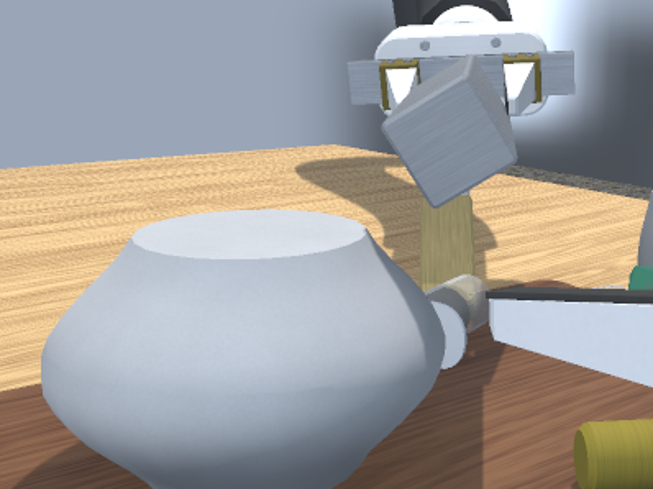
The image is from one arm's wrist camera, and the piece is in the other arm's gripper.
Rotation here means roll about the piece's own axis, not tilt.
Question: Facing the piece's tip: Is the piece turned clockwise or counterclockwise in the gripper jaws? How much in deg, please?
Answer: 28 degrees counterclockwise
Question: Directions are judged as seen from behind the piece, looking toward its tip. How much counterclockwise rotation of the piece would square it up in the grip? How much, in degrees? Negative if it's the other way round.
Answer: +28
